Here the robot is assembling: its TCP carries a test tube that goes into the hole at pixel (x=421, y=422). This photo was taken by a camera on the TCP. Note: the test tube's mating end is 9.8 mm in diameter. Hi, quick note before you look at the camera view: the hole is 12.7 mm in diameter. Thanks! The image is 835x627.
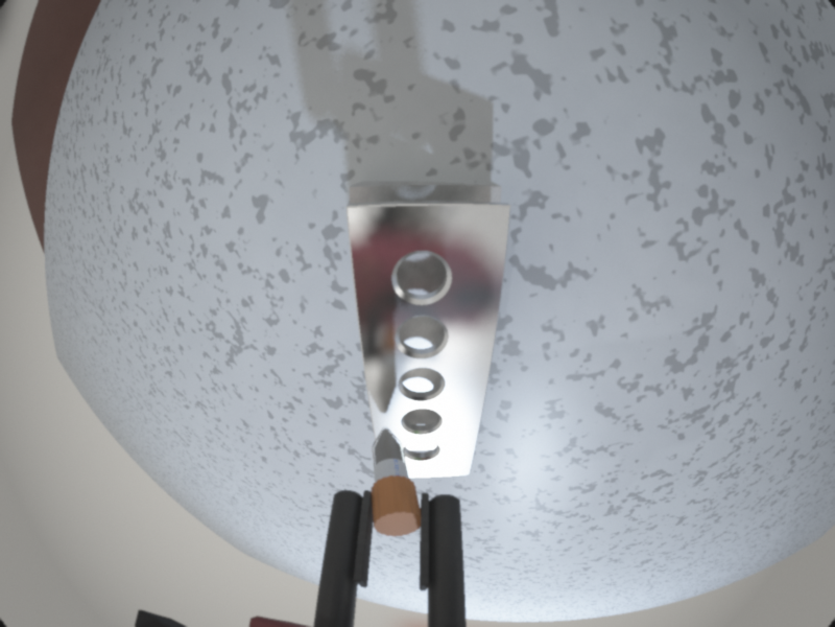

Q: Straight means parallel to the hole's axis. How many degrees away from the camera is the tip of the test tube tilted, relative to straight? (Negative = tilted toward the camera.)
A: 10°
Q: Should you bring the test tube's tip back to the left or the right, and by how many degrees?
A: The right, 7°
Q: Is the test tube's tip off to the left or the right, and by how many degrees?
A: The left, 7°
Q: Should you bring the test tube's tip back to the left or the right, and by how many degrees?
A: The right, 7°
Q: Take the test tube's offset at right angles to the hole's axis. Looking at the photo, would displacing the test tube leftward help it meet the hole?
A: No
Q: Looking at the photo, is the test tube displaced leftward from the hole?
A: Yes
